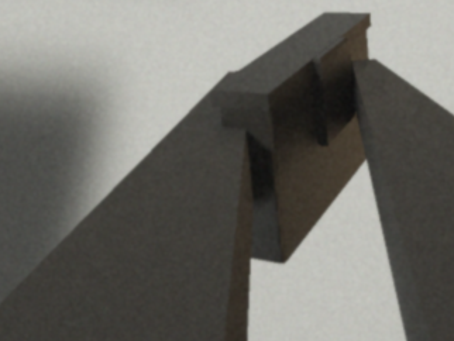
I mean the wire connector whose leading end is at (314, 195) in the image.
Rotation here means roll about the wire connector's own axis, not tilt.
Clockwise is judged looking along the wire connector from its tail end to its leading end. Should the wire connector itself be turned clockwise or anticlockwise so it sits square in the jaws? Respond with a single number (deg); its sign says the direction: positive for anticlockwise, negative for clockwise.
25
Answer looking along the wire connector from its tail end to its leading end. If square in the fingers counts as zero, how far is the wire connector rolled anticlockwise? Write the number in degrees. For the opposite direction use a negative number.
-25
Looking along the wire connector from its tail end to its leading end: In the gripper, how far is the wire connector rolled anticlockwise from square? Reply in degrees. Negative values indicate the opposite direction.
-25
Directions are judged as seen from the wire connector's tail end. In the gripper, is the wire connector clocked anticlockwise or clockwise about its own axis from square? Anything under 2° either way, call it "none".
clockwise
